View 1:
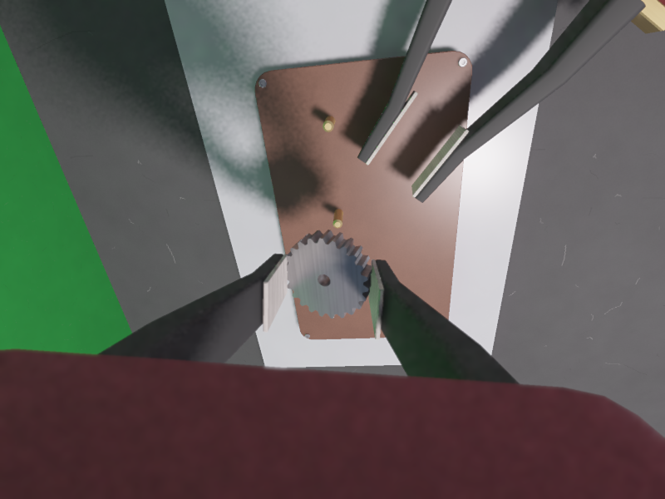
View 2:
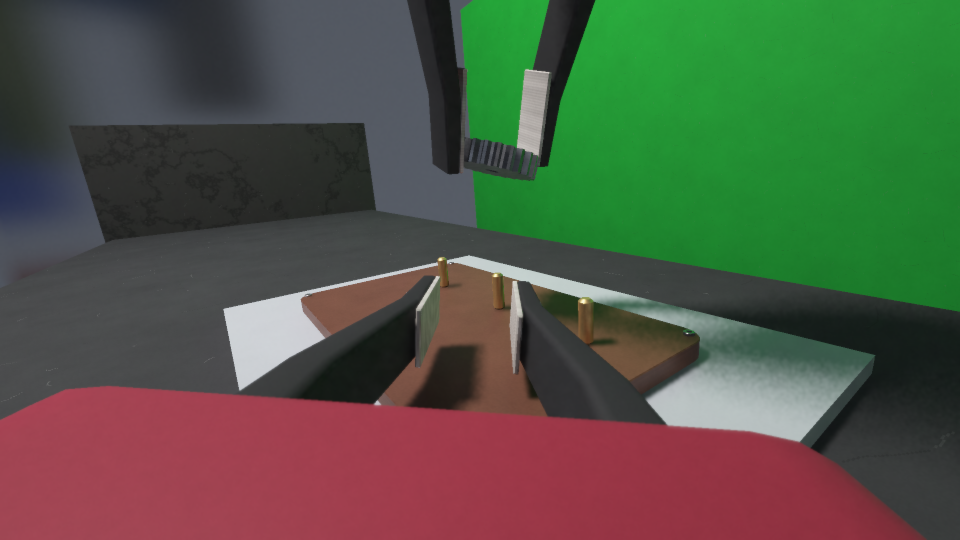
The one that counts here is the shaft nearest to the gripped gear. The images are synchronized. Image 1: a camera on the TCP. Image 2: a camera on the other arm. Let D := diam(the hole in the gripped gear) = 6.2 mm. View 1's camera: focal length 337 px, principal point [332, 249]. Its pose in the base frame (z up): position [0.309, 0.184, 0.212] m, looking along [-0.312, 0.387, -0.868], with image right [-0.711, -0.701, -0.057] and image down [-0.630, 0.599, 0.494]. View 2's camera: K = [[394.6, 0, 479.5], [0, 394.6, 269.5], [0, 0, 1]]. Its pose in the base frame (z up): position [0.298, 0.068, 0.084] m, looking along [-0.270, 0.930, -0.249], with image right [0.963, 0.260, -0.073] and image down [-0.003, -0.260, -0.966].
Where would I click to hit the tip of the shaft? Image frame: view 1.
[337, 224]
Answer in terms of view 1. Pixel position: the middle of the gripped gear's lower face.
[331, 270]
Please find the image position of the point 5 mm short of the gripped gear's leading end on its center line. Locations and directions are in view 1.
[327, 275]
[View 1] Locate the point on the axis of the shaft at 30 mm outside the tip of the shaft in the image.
[335, 250]
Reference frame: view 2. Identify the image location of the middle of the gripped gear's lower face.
[491, 170]
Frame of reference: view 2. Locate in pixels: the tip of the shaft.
[497, 273]
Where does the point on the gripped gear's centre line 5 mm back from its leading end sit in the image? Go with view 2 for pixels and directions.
[494, 159]
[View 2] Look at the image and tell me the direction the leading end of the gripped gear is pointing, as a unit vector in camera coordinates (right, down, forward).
[-0.21, 0.97, 0.14]
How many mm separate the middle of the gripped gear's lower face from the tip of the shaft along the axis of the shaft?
48.5 mm
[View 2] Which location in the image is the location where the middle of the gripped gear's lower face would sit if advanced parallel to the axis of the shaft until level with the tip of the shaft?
[498, 273]
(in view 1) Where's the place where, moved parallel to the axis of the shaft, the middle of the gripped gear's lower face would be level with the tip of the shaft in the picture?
[336, 224]
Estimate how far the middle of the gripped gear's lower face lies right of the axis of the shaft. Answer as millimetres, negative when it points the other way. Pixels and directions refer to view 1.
-0.6
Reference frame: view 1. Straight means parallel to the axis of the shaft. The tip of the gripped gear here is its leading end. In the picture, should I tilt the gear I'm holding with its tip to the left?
Yes
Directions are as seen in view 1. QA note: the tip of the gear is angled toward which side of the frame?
Right
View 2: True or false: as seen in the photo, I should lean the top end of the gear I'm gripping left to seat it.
True
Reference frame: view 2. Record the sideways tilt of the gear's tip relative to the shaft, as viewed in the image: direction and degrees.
Left, 16°
